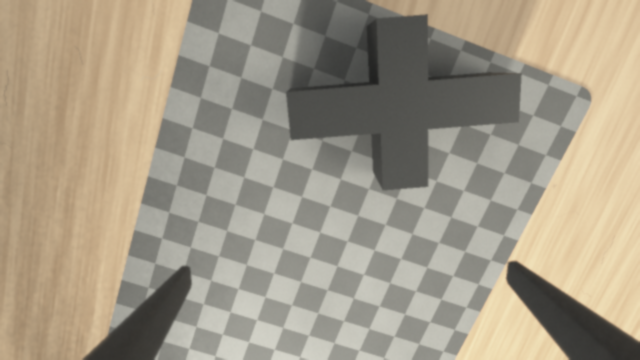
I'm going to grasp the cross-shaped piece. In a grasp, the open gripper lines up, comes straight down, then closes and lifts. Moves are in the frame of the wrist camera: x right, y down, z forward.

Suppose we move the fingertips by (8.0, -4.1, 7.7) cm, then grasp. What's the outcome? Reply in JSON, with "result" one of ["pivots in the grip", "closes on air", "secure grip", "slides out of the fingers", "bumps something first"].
{"result": "bumps something first"}

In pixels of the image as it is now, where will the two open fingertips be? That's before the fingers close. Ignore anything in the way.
(401, 155) and (594, 153)

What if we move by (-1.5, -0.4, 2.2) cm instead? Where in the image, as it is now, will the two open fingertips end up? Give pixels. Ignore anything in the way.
(170, 249) and (438, 245)

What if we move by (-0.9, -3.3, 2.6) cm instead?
(190, 169) and (450, 165)
